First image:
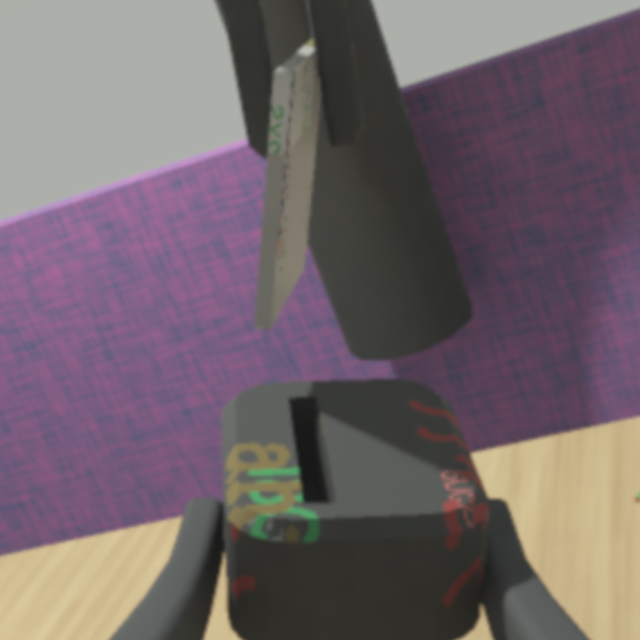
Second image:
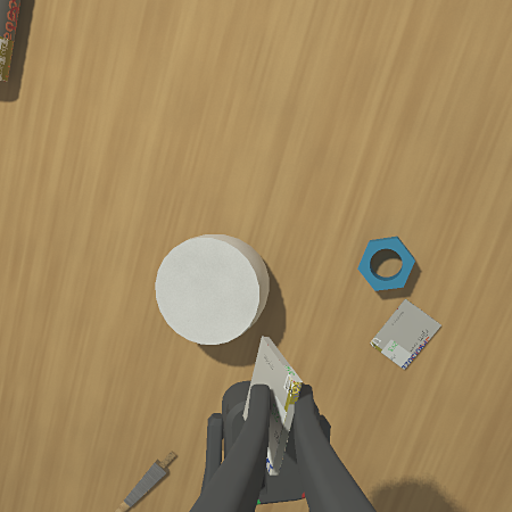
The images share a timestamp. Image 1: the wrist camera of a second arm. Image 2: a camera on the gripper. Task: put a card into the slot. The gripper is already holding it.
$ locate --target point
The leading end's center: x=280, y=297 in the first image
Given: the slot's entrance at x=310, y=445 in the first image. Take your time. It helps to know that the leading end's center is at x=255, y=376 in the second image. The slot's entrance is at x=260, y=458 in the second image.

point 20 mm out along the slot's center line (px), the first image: x=311, y=282
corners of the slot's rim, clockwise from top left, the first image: x=288, y=397, x=316, y=396, x=336, y=502, x=303, y=504
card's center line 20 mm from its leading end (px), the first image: x=293, y=150
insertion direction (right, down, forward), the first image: [-0.02, 0.90, 0.43]
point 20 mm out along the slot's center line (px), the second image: x=271, y=496
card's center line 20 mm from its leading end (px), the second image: x=273, y=407
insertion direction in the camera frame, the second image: [-0.16, -0.30, 0.94]
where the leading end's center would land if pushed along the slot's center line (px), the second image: x=252, y=368
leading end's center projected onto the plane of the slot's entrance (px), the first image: x=280, y=342
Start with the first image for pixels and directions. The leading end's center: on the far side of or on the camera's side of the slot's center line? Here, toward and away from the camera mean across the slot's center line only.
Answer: far side
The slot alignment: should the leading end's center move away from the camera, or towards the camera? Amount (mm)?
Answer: 29.5 mm towards
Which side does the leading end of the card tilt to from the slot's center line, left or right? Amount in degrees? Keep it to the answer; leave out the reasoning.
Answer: 5° left
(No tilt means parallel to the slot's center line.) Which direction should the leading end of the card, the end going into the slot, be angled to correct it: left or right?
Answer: right
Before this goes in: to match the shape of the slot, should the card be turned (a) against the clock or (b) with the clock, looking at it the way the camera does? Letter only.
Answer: a
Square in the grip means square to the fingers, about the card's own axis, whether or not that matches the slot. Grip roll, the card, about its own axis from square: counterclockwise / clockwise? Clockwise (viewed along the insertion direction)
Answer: clockwise
